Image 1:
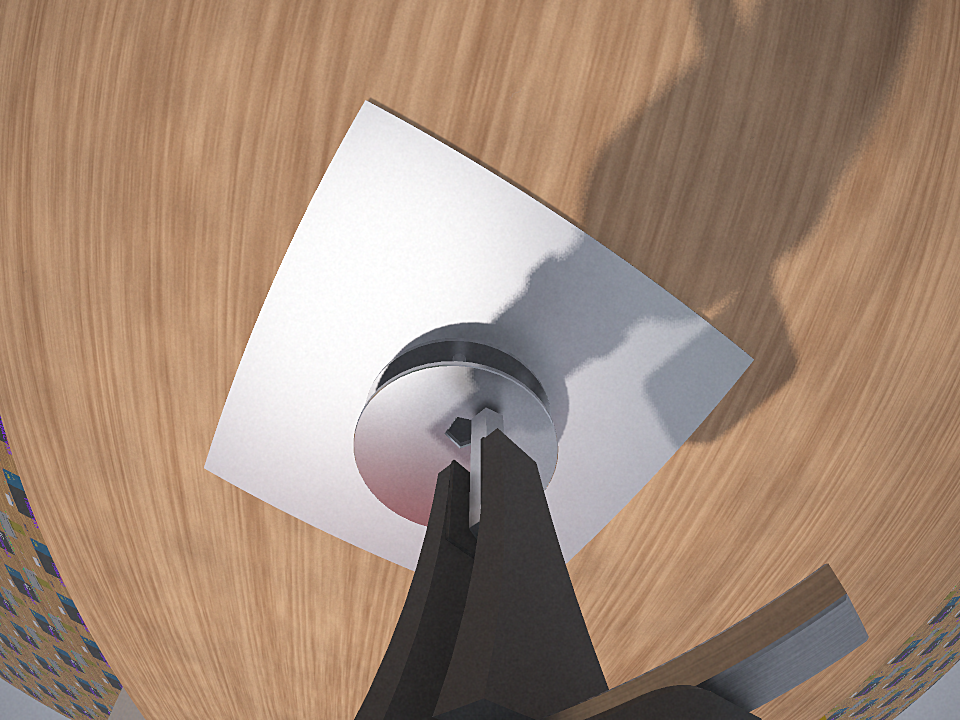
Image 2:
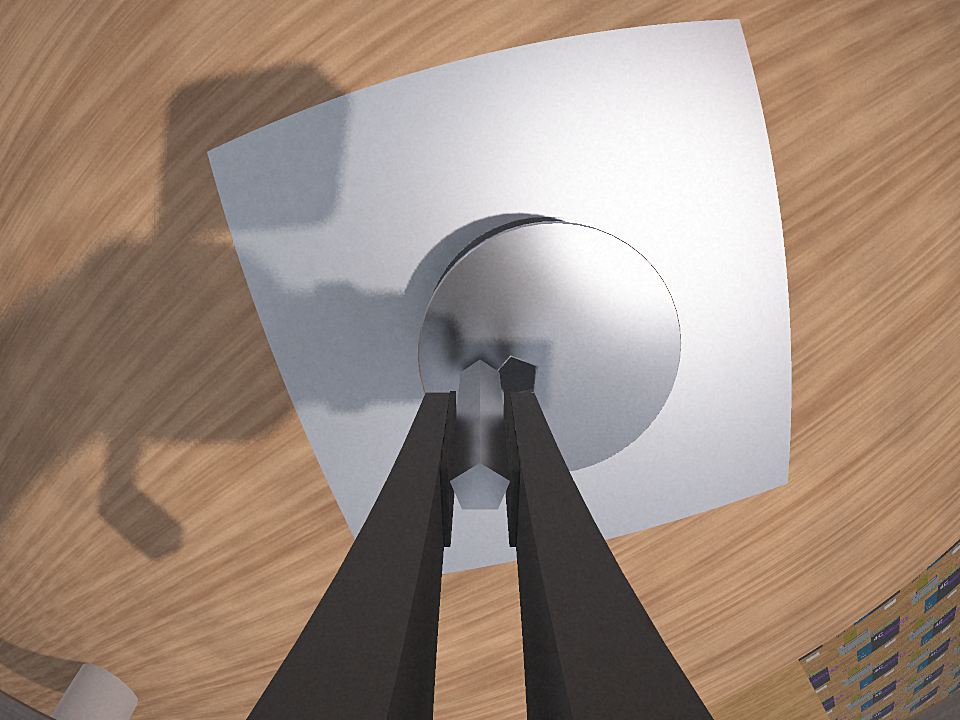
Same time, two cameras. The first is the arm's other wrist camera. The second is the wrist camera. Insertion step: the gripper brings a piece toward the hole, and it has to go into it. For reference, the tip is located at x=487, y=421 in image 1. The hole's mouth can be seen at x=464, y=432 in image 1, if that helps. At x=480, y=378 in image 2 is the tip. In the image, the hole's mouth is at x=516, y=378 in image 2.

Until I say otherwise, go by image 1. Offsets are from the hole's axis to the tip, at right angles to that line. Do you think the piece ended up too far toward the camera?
Yes
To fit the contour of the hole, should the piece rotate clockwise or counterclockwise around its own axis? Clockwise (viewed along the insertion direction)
Counterclockwise
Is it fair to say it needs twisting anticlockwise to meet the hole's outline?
Yes
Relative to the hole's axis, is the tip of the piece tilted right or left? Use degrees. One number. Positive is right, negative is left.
0.1
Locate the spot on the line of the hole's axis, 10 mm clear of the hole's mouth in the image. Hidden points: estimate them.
x=463, y=449
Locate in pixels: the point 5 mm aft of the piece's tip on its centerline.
x=488, y=429
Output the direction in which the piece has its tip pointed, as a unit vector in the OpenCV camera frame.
[0.00, -0.43, 0.90]
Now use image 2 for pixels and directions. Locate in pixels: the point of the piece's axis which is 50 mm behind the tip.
x=480, y=480
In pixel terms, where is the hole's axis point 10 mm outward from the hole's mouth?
x=519, y=393
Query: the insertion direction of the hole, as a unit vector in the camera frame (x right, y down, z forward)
[0.00, -0.34, 0.94]
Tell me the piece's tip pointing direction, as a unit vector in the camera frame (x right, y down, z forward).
[0.00, -0.34, 0.94]
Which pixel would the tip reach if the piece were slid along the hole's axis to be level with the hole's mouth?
x=480, y=375
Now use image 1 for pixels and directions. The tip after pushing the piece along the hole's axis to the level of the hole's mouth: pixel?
x=487, y=417
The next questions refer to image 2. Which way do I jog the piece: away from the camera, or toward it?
away
